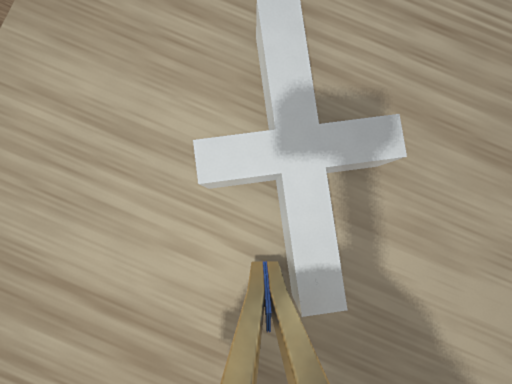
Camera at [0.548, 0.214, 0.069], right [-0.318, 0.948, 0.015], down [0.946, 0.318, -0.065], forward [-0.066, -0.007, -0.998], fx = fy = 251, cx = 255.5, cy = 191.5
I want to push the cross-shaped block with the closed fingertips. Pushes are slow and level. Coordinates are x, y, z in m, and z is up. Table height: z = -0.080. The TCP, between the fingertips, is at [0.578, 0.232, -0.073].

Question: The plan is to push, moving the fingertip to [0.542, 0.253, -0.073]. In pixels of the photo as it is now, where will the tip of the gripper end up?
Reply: [321, 220]

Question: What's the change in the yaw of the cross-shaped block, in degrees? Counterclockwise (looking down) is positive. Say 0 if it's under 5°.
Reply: 22

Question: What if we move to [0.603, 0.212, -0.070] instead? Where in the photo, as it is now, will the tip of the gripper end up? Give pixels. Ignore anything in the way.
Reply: [216, 303]

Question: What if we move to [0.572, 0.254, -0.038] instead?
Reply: [325, 293]
